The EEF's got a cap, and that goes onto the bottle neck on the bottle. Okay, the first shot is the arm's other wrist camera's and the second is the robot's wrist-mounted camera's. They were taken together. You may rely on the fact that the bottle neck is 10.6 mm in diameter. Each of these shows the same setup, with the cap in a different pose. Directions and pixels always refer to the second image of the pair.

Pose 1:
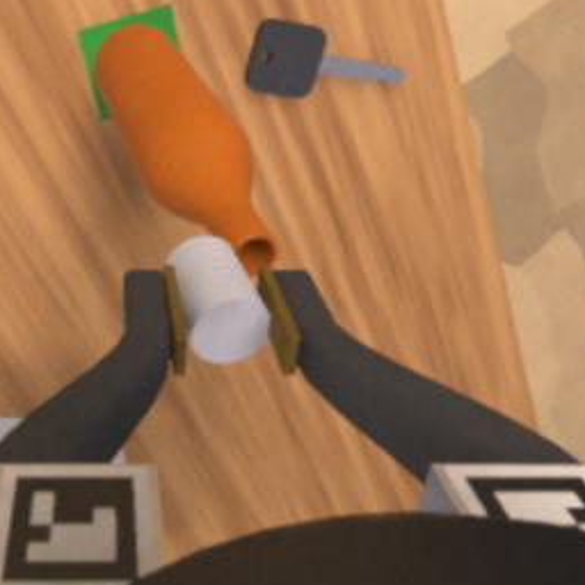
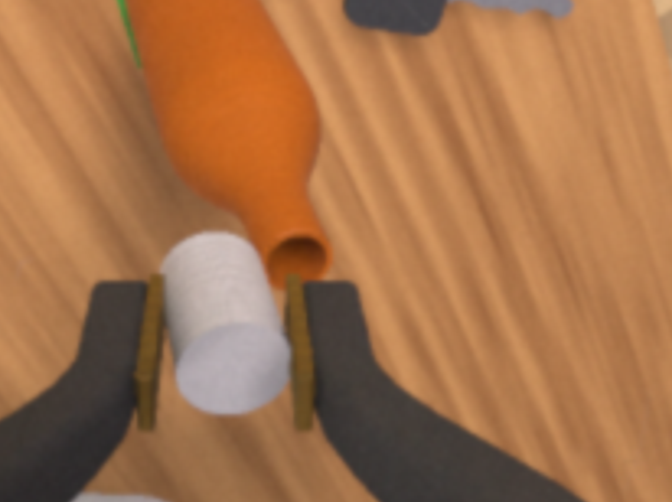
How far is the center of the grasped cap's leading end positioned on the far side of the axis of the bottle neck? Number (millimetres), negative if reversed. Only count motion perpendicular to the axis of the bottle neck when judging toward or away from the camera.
-6
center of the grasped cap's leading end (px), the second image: (210, 275)
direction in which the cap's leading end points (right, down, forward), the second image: [-0.16, -0.53, 0.83]

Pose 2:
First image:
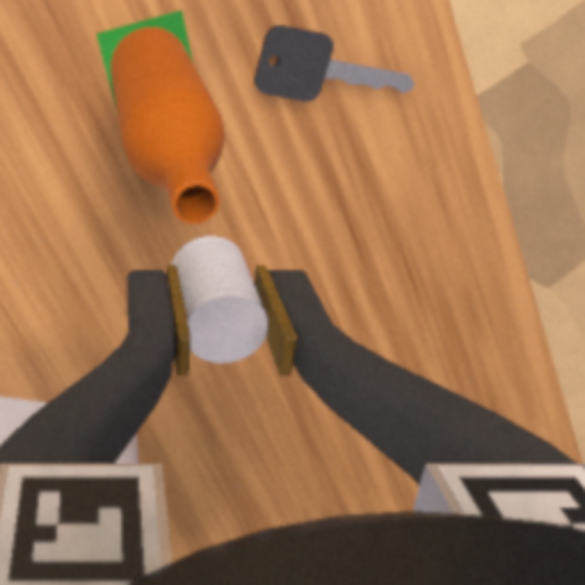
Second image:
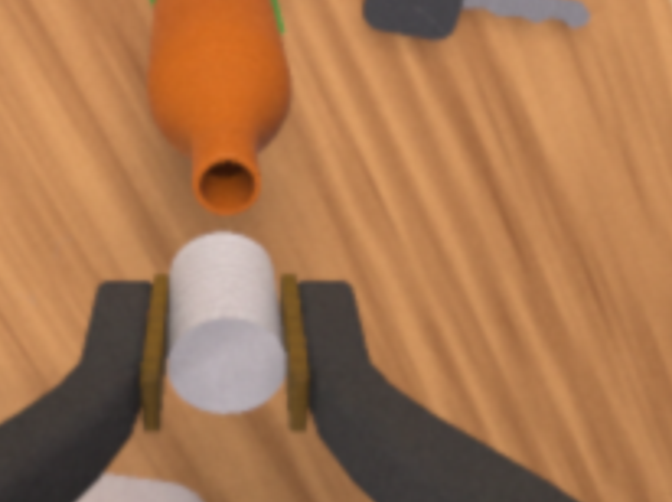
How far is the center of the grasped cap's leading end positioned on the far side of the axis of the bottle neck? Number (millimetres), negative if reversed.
1
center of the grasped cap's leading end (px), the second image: (221, 276)
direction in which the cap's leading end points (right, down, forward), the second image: [-0.03, -0.50, 0.86]

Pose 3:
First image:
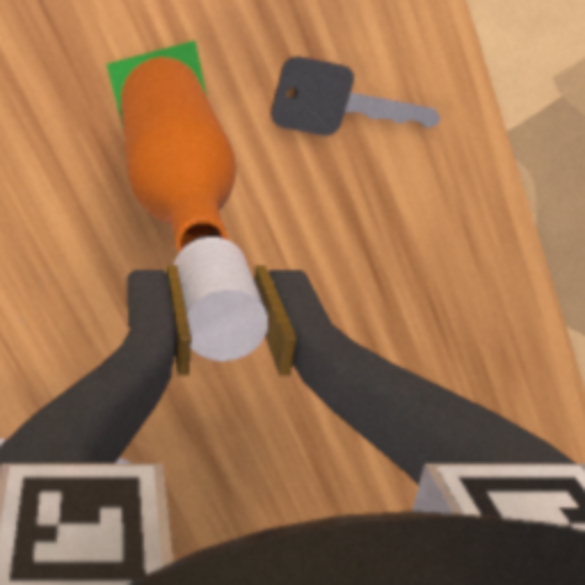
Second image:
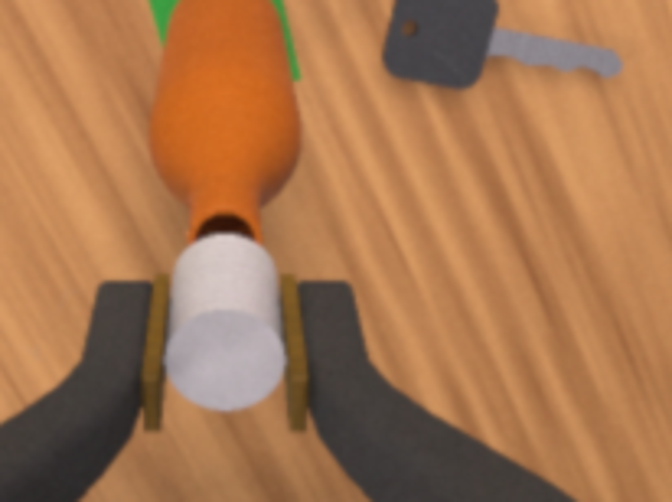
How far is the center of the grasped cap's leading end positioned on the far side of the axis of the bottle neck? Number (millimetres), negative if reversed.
0
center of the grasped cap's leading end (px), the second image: (225, 280)
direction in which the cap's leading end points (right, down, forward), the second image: [0.00, -0.44, 0.90]

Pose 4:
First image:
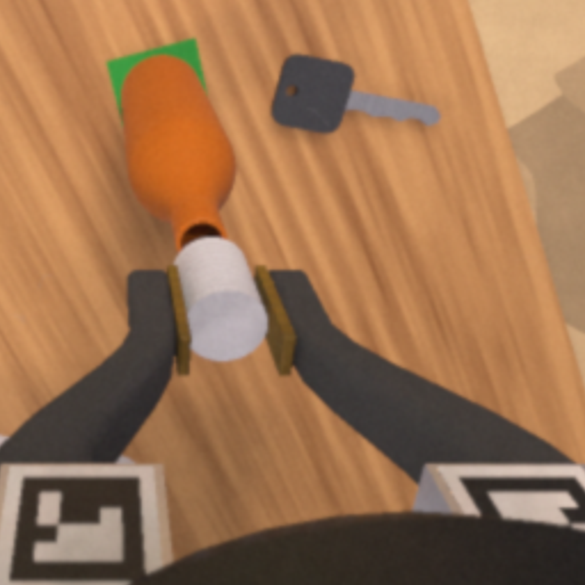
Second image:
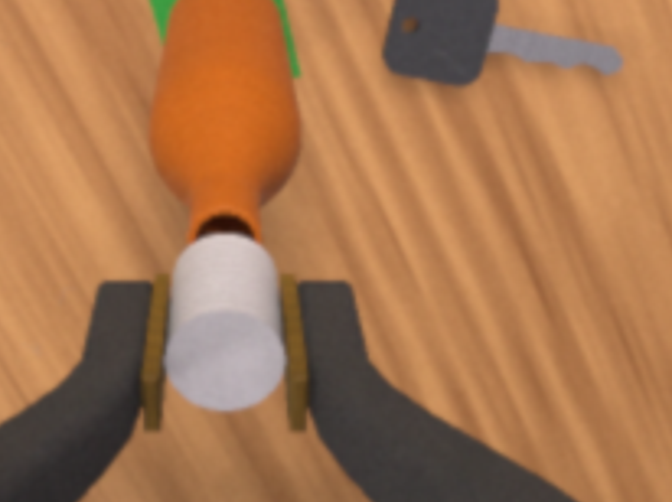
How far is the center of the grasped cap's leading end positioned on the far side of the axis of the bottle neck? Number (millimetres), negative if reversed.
0
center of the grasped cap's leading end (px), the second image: (225, 279)
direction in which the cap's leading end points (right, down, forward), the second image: [0.00, -0.45, 0.90]

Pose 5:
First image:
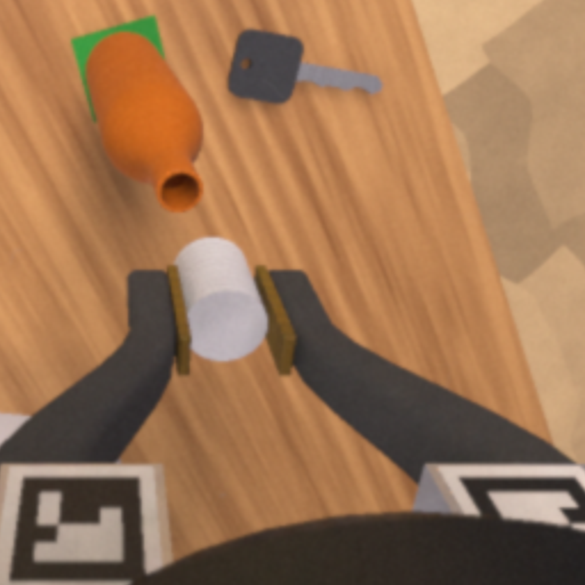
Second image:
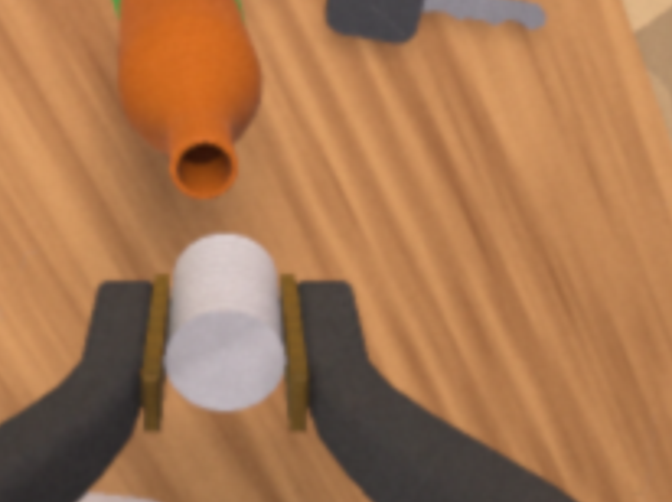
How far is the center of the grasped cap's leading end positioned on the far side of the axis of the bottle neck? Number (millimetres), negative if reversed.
5
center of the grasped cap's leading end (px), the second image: (225, 279)
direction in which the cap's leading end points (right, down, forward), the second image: [0.00, -0.45, 0.90]

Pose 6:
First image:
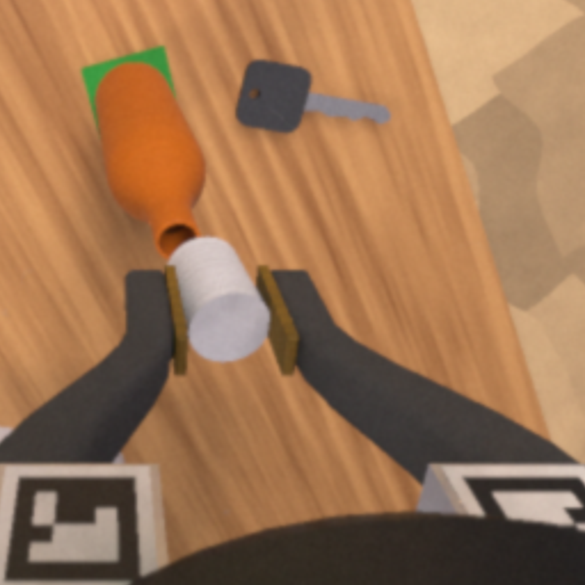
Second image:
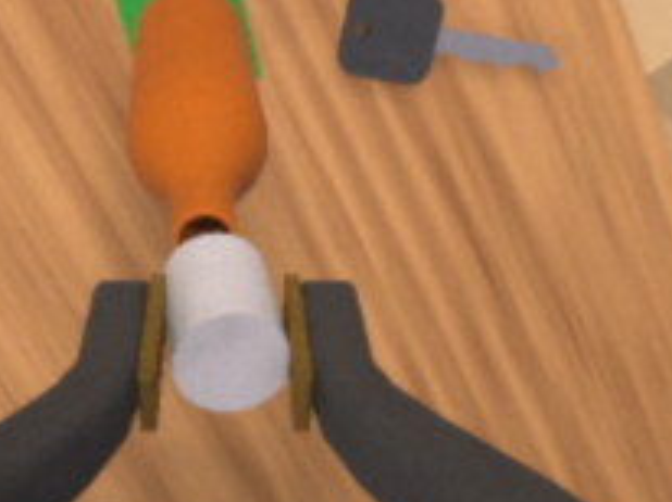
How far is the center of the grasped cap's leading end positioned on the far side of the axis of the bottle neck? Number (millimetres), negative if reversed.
-7
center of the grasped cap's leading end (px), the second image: (214, 278)
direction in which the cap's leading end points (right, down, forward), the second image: [-0.11, -0.47, 0.88]
